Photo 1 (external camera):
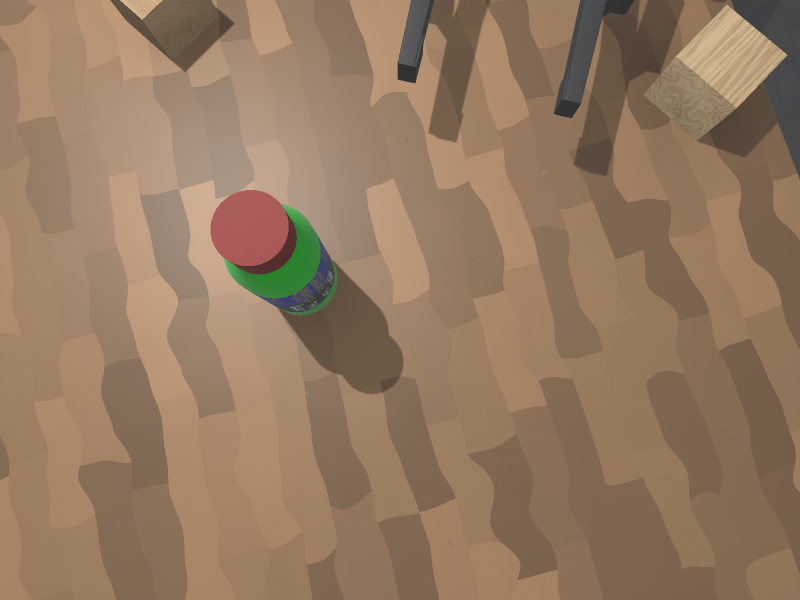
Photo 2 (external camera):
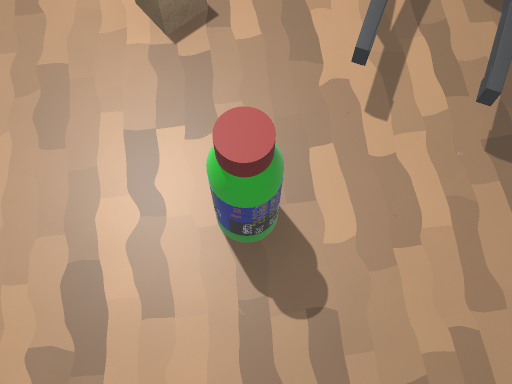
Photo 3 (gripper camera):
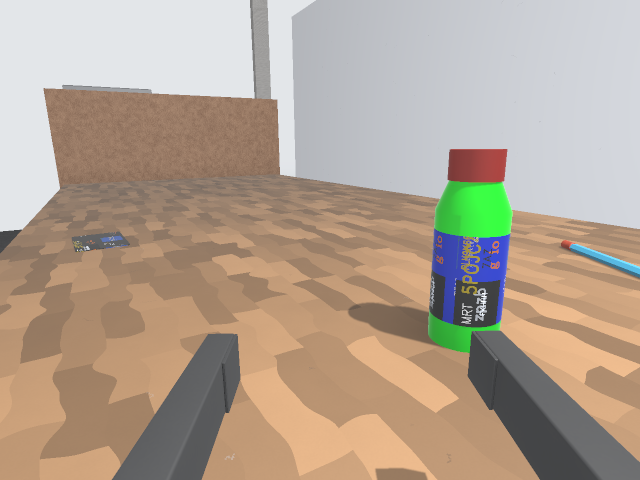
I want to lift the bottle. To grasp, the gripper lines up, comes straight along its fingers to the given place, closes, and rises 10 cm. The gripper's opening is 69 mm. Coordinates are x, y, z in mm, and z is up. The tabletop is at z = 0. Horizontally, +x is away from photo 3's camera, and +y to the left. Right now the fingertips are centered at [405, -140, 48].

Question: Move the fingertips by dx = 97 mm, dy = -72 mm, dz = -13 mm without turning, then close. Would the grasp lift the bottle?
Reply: Yes

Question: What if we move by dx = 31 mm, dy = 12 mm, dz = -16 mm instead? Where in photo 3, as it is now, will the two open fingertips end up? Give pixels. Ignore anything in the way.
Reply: [227, 351] and [406, 349]

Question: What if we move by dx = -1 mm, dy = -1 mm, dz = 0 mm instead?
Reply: [243, 358] and [475, 356]

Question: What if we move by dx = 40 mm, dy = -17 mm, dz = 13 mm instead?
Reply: [300, 271] and [476, 269]

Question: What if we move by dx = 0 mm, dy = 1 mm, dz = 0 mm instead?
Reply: [235, 356] and [465, 353]

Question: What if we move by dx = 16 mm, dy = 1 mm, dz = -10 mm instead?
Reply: [247, 358] and [447, 356]

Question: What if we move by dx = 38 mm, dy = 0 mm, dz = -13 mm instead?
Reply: [260, 334] and [431, 332]

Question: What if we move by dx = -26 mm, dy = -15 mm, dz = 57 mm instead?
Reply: [269, 168] and [611, 164]
